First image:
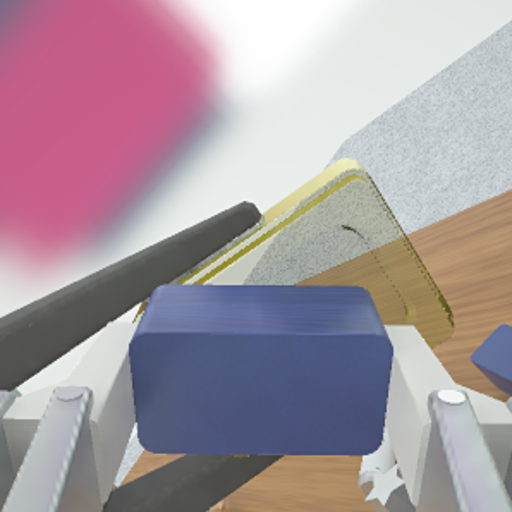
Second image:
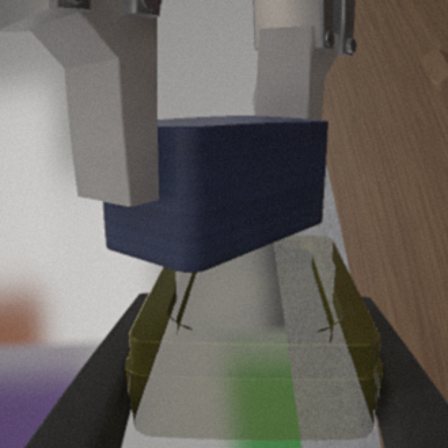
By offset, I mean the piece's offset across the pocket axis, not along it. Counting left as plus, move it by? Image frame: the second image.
-8.6 mm
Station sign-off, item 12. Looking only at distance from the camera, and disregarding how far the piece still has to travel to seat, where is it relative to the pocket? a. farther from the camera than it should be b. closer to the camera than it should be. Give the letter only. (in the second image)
b
